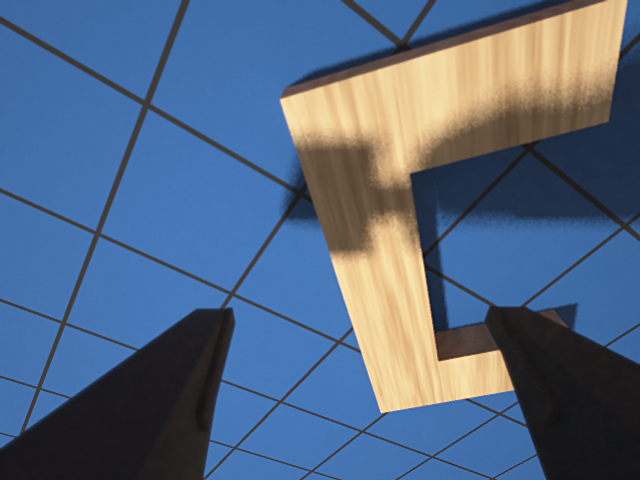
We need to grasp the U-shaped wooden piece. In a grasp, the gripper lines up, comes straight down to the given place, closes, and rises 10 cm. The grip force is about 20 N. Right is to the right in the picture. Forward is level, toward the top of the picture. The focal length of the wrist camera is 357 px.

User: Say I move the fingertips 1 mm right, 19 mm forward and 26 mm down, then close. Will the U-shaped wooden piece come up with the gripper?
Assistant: Yes.

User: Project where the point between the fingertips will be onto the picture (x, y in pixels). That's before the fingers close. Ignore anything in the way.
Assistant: (358, 207)
